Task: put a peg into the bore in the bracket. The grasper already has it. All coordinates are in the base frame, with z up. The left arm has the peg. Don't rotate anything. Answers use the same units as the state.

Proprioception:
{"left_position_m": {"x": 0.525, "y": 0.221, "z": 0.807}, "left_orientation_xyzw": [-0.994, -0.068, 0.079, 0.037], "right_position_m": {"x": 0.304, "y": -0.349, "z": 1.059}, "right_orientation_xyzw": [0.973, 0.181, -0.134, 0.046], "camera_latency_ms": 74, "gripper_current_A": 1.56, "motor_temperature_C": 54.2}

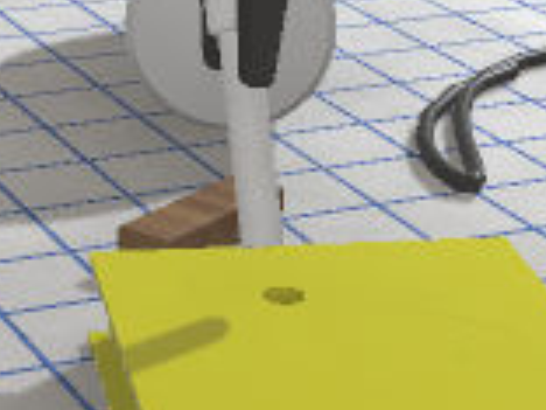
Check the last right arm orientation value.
[0.973, 0.181, -0.134, 0.046]
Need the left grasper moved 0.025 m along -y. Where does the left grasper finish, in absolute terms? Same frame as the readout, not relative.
{"x": 0.525, "y": 0.196, "z": 0.807}
